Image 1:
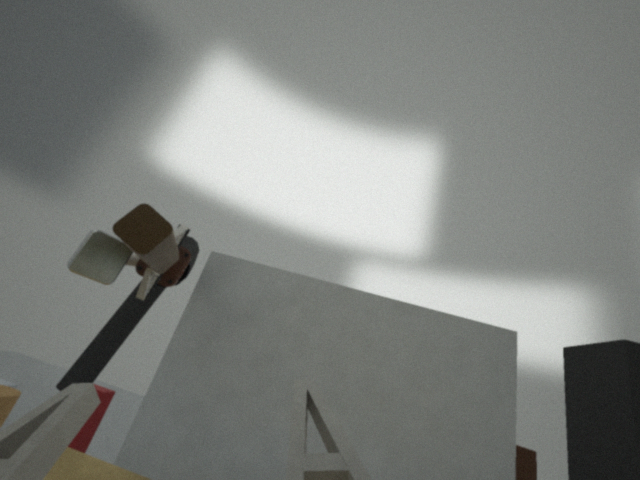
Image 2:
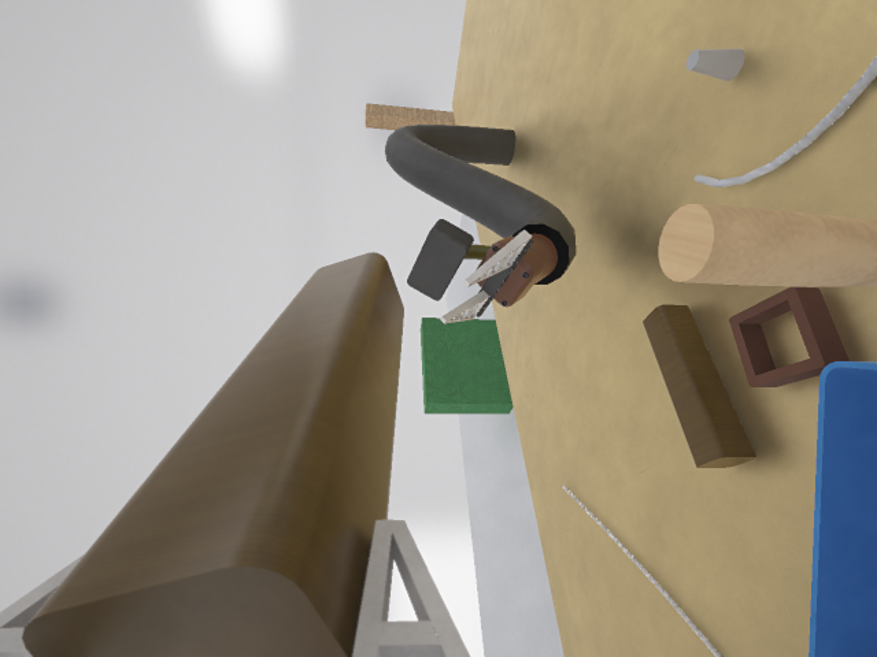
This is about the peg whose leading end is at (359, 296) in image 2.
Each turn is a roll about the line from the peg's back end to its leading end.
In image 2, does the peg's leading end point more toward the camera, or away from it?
Away
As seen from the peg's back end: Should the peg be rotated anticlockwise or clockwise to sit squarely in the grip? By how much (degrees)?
16° clockwise
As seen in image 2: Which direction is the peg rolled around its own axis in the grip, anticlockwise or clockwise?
Anticlockwise
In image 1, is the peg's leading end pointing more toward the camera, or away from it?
Toward
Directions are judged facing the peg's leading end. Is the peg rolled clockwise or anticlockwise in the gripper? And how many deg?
16° clockwise
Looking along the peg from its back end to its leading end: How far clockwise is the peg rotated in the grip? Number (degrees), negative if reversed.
-16
